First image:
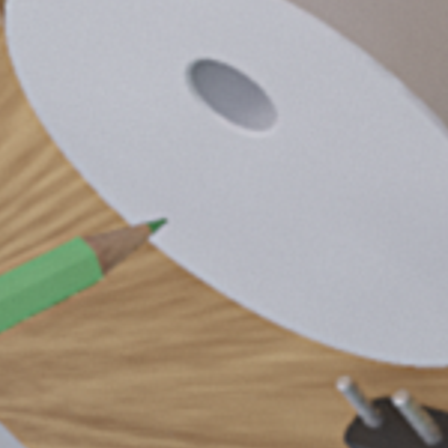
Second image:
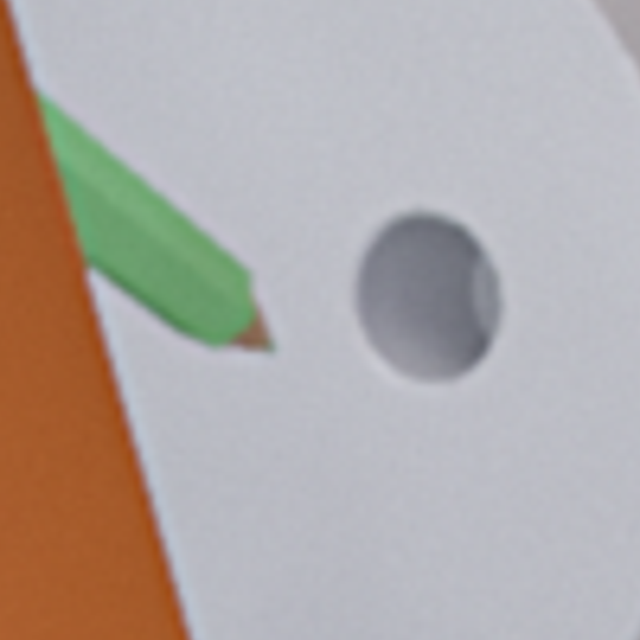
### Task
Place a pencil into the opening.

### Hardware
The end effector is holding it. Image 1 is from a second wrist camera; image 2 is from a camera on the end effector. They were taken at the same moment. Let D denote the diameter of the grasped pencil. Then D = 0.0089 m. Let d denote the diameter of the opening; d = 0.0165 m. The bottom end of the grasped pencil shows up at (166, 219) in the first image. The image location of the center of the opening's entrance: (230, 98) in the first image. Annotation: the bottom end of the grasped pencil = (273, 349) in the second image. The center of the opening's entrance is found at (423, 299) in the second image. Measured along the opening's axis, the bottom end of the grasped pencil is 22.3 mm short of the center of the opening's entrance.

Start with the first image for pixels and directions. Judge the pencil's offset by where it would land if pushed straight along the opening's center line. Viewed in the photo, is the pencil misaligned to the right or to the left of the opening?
Right
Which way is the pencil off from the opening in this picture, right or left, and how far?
Right, 5 mm
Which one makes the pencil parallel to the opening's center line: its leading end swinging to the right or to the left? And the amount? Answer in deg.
left, 19.9 degrees
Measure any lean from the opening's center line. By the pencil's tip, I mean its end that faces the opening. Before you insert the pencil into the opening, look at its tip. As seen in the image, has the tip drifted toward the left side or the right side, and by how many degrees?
The right side, 19.9 degrees
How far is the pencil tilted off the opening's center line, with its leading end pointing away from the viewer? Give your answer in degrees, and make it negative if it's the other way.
3.7
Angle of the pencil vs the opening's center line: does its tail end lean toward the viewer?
yes
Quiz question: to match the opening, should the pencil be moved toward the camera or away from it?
Toward it
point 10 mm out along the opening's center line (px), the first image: (193, 140)
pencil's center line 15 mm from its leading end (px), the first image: (88, 259)
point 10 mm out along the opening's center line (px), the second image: (376, 302)
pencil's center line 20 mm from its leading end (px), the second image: (194, 286)
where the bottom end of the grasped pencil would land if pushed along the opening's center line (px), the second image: (383, 340)
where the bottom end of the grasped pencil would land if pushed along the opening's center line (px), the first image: (248, 125)
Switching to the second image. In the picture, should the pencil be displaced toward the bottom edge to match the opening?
No
